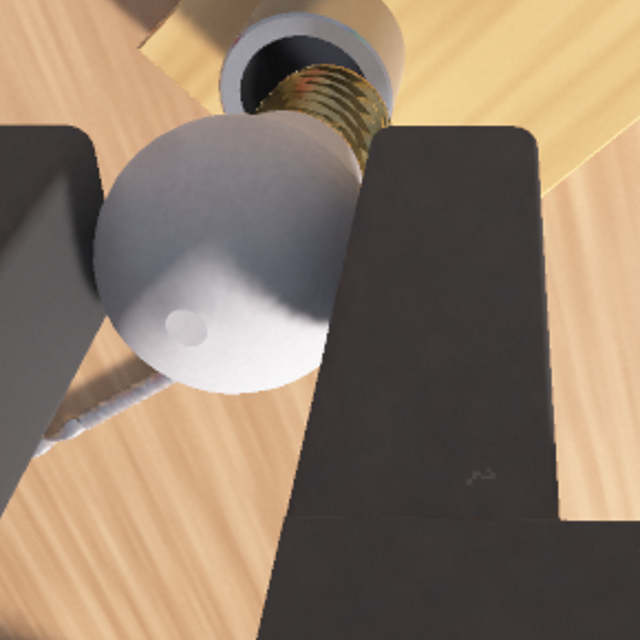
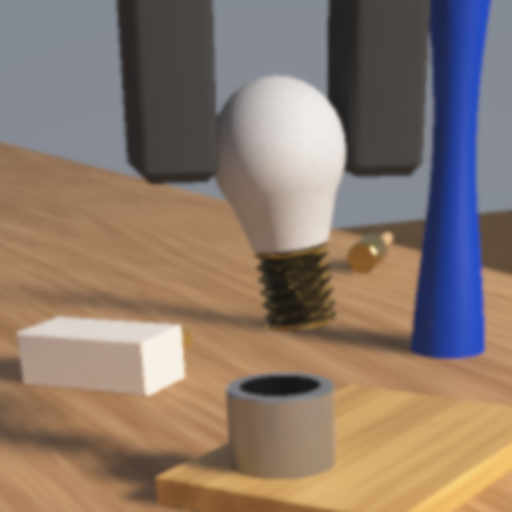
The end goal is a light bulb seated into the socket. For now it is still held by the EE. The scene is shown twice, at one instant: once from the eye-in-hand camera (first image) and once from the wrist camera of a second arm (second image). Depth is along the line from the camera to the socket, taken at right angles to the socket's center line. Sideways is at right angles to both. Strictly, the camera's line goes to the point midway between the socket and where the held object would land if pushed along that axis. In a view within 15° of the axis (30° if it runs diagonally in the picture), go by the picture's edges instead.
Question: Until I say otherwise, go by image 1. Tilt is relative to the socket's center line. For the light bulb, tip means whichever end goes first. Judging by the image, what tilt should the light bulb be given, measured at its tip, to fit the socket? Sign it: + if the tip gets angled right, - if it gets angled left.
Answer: -7°
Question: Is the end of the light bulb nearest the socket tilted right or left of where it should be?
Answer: right
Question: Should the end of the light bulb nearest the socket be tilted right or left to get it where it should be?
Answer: left
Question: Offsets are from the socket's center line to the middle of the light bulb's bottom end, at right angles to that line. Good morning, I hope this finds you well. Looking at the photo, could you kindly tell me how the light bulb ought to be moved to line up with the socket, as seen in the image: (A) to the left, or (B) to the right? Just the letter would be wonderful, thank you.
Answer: A
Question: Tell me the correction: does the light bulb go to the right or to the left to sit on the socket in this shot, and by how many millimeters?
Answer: To the left, 3.7 millimeters
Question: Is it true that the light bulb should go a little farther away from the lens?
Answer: Yes
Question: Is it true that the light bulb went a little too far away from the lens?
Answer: No
